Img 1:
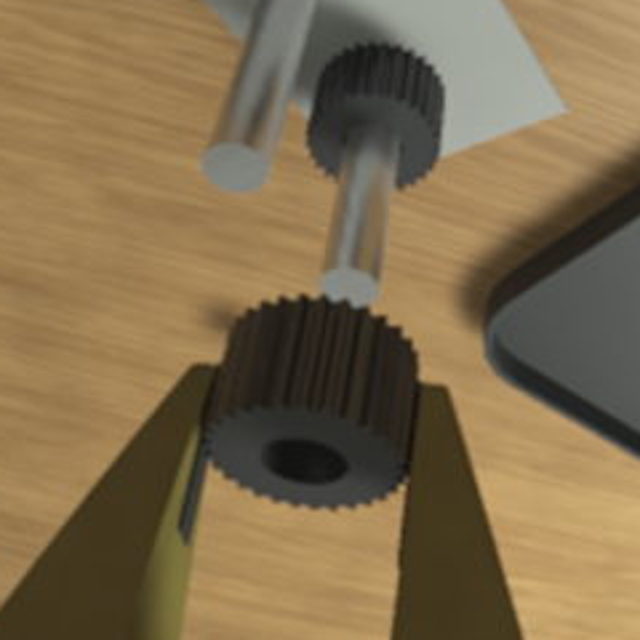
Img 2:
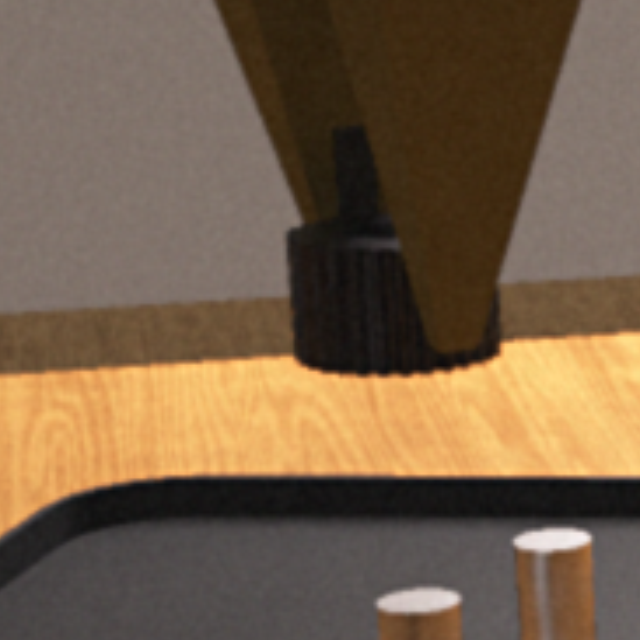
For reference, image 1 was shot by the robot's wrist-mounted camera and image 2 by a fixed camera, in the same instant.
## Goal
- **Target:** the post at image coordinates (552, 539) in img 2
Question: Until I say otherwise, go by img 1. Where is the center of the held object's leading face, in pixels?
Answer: (323, 355)

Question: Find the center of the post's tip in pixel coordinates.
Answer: (348, 288)

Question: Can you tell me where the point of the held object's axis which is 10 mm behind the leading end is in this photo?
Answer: (313, 410)

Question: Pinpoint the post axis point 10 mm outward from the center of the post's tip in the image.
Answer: (342, 329)

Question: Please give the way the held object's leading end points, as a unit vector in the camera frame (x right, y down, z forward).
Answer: [0.11, -0.84, 0.53]

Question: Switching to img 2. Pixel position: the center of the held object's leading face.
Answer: (399, 355)

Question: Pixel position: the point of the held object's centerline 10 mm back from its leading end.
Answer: (395, 289)

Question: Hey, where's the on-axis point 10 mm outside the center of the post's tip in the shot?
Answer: (548, 478)

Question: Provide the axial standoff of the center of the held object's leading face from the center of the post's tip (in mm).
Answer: 32.4

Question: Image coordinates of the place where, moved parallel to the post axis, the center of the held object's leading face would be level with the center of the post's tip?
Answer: (414, 562)

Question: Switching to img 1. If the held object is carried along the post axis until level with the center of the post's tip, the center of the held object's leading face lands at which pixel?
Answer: (349, 206)

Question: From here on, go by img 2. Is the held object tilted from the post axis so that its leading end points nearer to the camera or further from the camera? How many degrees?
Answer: 1 degree further

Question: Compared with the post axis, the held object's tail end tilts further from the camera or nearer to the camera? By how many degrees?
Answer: 1 degree nearer

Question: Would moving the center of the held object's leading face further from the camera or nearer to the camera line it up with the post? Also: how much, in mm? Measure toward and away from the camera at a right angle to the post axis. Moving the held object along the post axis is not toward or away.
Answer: 8.0 mm further

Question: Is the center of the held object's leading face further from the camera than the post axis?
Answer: no

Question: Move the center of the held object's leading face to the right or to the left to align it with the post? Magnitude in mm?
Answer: 20.7 mm right

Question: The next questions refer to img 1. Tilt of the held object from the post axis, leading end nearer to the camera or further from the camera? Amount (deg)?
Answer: 0 degrees
